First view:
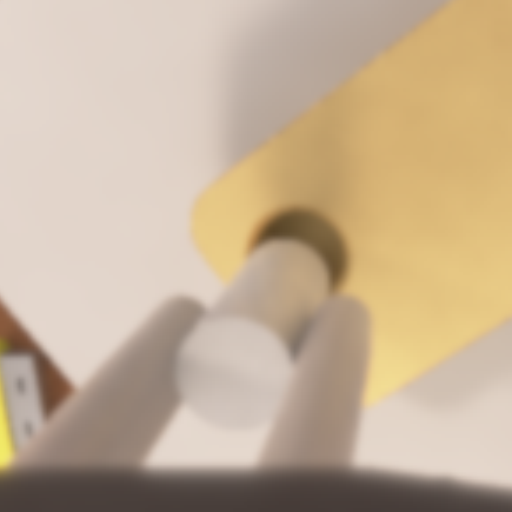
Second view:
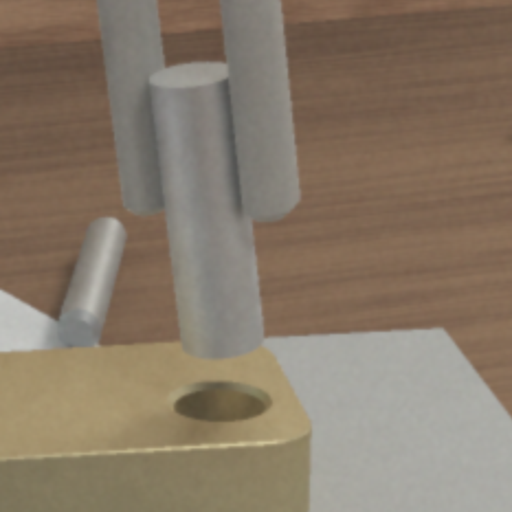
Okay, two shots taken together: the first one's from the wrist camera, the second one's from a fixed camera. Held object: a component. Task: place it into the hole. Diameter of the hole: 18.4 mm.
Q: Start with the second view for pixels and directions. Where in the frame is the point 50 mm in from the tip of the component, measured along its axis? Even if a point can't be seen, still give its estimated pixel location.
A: (195, 101)

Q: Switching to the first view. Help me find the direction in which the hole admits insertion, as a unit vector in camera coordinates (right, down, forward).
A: [0.14, -0.39, 0.91]

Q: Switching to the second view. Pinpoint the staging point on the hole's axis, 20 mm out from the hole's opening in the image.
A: (220, 307)

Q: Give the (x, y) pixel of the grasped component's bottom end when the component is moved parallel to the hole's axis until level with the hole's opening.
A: (222, 398)

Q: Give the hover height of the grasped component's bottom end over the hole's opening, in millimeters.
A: 12.0 mm

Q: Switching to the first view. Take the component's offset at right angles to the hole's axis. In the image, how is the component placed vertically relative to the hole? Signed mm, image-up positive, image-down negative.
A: -1.3 mm

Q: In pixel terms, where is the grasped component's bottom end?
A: (285, 283)

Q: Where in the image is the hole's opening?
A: (298, 258)

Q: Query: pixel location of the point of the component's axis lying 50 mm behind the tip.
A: (240, 364)

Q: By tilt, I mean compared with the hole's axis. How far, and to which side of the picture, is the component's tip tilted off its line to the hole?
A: 6° to the left

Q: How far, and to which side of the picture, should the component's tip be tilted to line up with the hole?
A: 6° to the right

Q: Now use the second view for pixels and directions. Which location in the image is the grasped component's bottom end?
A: (223, 342)

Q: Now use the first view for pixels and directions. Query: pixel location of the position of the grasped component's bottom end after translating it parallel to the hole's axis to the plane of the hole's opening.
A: (298, 265)

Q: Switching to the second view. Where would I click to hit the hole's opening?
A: (219, 401)

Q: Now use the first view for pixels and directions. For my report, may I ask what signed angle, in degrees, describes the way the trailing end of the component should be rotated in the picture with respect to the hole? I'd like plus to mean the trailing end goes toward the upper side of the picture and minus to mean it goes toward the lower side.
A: -4°

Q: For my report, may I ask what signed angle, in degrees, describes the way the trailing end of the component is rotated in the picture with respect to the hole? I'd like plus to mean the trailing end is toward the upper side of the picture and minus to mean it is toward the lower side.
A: +4°

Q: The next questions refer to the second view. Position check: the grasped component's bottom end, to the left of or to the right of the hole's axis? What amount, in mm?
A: Right, 0.6 mm
